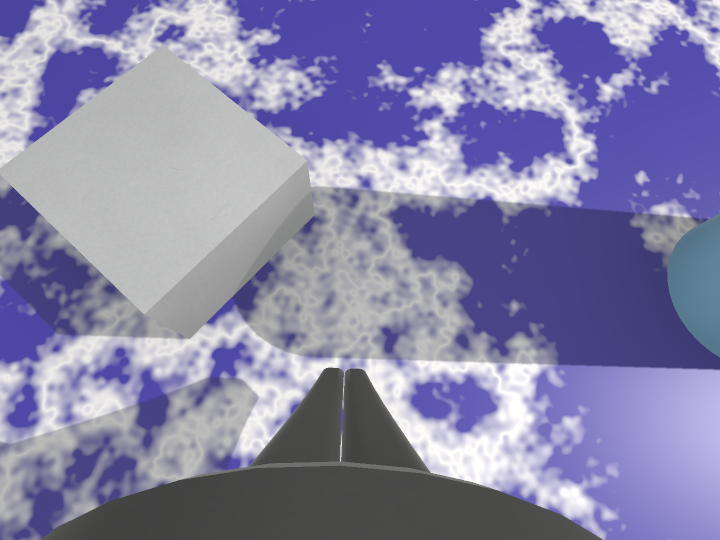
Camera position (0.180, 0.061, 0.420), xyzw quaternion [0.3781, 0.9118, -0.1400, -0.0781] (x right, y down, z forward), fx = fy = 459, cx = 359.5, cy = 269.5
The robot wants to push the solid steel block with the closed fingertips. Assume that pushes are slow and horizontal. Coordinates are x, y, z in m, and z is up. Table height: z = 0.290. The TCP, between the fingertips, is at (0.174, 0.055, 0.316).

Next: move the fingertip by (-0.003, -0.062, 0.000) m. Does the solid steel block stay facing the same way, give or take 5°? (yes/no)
yes

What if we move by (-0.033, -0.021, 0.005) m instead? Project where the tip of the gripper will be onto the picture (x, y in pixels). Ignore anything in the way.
(380, 213)
